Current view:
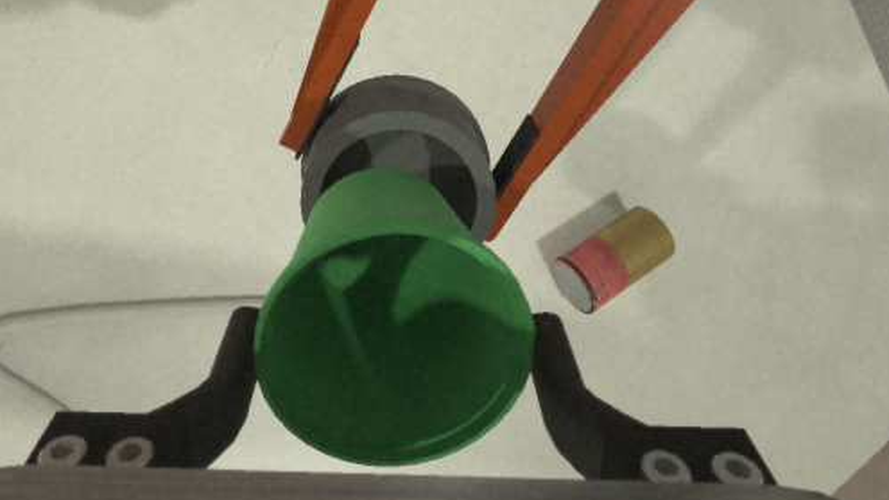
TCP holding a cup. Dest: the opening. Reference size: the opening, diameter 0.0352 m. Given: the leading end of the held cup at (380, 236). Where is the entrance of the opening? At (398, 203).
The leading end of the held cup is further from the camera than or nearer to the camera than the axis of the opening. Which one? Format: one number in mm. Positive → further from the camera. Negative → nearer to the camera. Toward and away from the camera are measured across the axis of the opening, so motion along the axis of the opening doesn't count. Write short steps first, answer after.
Leading end at (380, 236), opening at (398, 203)
Gap along the axis ≈ 11.8 mm
Pushed straight in, it lands at (379, 210)
Its miss has a component of 5.4 px further from the camera
Scale that way ≈ 4.09 px/mm
Offset = 5.4 / 4.09 = 1.3 mm
Answer: +1.3

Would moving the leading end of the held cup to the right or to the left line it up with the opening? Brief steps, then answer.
Leading end at (380, 236), opening at (398, 203)
Gap along the axis ≈ 11.8 mm
Pushed straight in, it lands at (379, 210)
Its miss has a component of 18.8 px to the left
Scale that way ≈ 4.5 px/mm
Offset = 18.8 / 4.5 = 4.2 mm
Answer: Right

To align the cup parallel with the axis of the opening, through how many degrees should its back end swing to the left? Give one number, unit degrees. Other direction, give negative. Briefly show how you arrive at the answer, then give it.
Leading end at (380, 236)
30 mm back along its center line: (392, 326)
If it were straight, that would be at (383, 326)
The difference has a component of 8.9 px to the right
At about 5.98 px/mm, that's 8.9 / 5.98 = 1.5 mm
Its back end leans asin(1.5 / 30) = 3° that way, so its leading end points to the left
Answer: +3

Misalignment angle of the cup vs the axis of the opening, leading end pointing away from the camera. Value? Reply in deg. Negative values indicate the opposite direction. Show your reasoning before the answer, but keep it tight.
Leading end at (380, 236)
30 mm back along its center line: (392, 326)
If it were straight, that would be at (383, 326)
The difference has a component of 0.8 px further from the camera
At about 5.16 px/mm, that's 0.8 / 5.16 = 0.2 mm
Its back end leans asin(0.2 / 30) = 0° that way
Answer: 0

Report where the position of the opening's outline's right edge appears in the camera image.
(477, 199)

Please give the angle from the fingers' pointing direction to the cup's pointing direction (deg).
5
